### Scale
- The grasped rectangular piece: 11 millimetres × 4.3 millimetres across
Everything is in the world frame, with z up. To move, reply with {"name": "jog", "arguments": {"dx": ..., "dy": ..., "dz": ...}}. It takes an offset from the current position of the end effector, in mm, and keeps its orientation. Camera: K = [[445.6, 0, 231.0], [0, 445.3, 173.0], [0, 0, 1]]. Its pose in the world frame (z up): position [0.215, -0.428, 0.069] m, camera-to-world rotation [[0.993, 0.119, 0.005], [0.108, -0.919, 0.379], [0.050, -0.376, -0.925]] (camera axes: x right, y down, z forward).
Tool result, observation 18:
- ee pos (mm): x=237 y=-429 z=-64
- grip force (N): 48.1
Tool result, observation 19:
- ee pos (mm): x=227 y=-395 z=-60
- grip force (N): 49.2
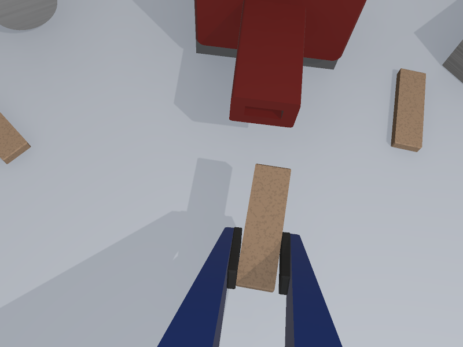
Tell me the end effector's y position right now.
-395 mm
